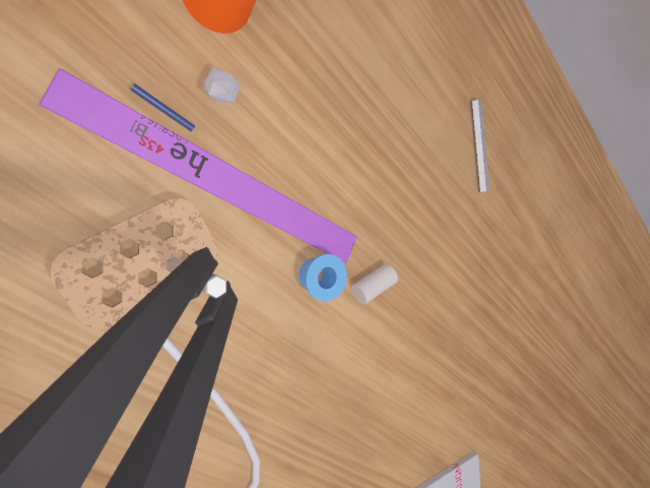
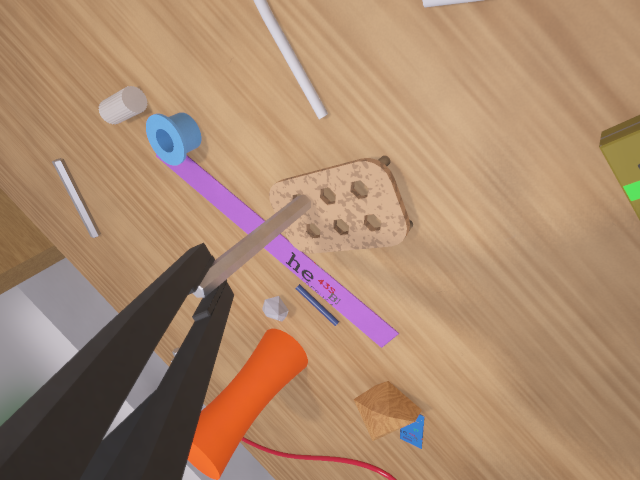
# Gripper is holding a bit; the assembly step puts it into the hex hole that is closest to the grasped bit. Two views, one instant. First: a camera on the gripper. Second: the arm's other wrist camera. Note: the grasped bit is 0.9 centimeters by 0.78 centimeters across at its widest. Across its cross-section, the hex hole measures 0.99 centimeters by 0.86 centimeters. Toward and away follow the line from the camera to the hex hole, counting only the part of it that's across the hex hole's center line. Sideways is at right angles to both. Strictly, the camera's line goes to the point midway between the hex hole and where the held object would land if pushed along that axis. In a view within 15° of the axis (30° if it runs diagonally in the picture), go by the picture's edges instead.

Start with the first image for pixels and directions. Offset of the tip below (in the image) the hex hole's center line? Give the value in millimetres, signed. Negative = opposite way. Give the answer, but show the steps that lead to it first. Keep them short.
Tip at (173, 264), hex hole at (181, 259)
Gap along the axis ≈ 1.3 mm
Pushed straight in, it lands at (173, 264)
Its miss has a component of 4.5 px toward the bottom of the picture
Scale that way ≈ 1.88 px/mm
Offset = 4.5 / 1.88 = 2.4 mm
Final answer: 2.4
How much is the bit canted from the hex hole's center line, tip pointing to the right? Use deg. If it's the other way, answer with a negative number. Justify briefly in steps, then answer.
Tip at (173, 264)
50 mm back along its center line: (198, 277)
If it were straight, that would be at (198, 277)
The difference has a component of 0.0 px to the right
At about 2.41 px/mm, that's 0.0 / 2.41 = 0.0 mm
Its back end leans asin(0.0 / 50) = 0° that way
Final answer: 0
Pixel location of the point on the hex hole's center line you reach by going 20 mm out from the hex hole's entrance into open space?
(190, 263)
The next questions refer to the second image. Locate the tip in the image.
(304, 201)
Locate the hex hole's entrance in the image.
(299, 202)
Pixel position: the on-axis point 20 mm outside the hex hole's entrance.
(276, 220)
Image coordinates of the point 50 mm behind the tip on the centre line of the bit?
(239, 254)
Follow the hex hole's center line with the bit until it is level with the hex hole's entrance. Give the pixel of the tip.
(306, 200)
